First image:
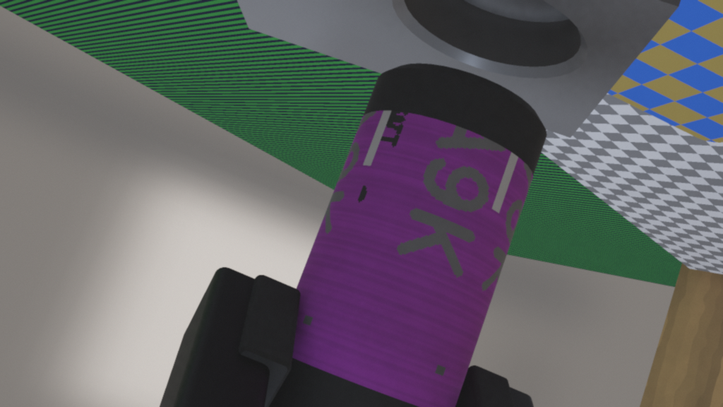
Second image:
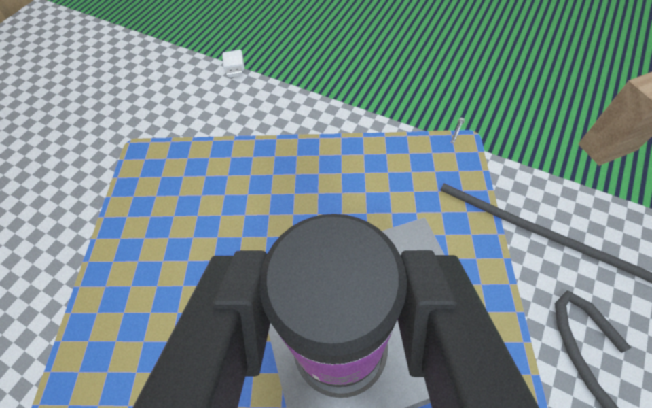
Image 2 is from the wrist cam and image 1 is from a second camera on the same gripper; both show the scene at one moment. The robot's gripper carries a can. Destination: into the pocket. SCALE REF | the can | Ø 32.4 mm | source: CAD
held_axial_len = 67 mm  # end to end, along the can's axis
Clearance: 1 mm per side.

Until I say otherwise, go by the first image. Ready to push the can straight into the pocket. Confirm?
Yes. It's lined up and straight, so slide it straight in.
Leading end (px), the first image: (463, 101)
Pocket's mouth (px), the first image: (486, 30)
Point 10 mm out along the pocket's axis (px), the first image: (469, 77)
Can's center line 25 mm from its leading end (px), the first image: (417, 227)
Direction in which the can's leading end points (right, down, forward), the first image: [0.35, -0.92, 0.17]
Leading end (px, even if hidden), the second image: (338, 338)
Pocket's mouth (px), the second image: (340, 345)
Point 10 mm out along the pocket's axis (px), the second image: (339, 339)
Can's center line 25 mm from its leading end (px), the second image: (337, 322)
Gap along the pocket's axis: 14.8 mm
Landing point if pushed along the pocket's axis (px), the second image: (339, 346)
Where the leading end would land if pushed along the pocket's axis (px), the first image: (489, 29)
